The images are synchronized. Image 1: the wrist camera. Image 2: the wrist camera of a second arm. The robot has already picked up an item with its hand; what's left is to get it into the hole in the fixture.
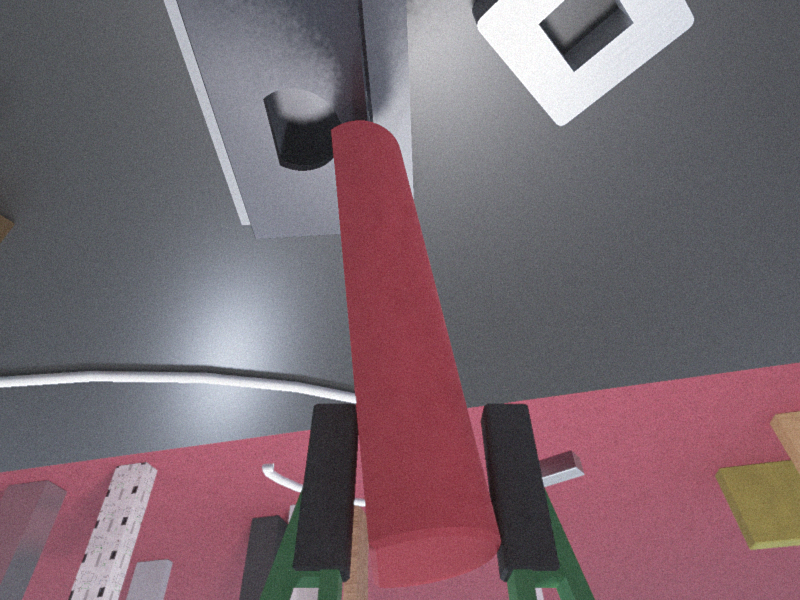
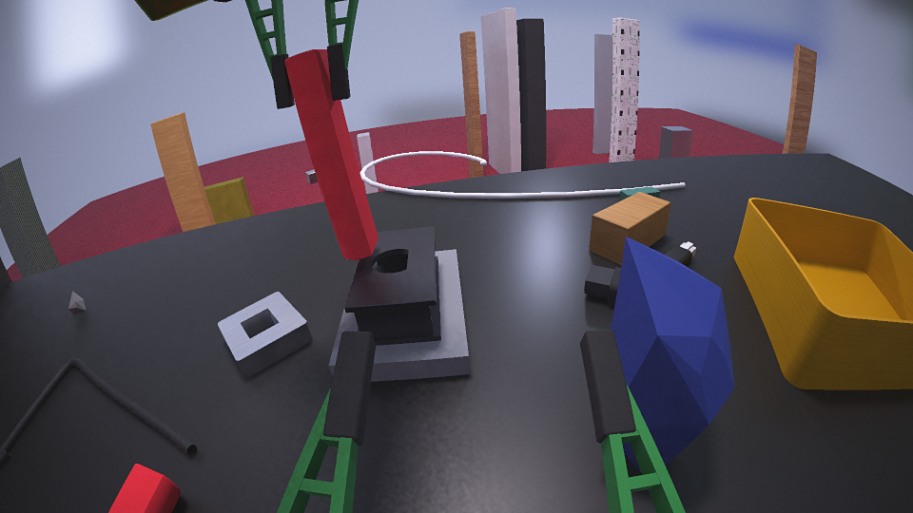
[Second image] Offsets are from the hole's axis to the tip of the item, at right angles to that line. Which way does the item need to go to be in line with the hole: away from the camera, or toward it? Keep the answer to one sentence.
It needs to go toward the camera.

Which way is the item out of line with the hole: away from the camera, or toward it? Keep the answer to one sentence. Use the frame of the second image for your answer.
It is out of line away from the camera.

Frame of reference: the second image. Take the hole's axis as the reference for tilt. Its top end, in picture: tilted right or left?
left

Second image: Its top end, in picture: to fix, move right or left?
right

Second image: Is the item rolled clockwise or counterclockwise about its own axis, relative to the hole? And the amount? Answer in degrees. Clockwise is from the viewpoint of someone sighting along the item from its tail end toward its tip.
clockwise, 3 degrees

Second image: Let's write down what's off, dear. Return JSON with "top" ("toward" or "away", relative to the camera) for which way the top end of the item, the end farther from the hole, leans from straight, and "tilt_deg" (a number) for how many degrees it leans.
{"top": "away", "tilt_deg": 2}

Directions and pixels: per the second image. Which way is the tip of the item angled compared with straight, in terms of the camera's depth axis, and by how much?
Toward the camera, 2°
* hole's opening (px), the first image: (297, 132)
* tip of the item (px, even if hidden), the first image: (358, 159)
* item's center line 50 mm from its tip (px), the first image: (376, 272)
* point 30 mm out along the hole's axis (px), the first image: (285, 189)
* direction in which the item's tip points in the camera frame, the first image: [-0.14, -0.73, 0.67]
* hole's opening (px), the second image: (394, 260)
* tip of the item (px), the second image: (364, 249)
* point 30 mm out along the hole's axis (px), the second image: (385, 212)
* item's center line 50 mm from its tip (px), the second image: (339, 169)
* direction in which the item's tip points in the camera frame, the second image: [0.17, 0.86, 0.49]
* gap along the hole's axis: 5.3 mm
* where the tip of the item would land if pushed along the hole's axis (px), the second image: (365, 257)
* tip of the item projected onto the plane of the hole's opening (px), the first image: (359, 149)

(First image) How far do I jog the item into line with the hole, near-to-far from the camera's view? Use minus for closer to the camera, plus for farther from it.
-2.4 mm

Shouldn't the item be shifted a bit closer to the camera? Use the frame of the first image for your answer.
Yes

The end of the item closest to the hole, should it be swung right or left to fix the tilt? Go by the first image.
It should be swung right.
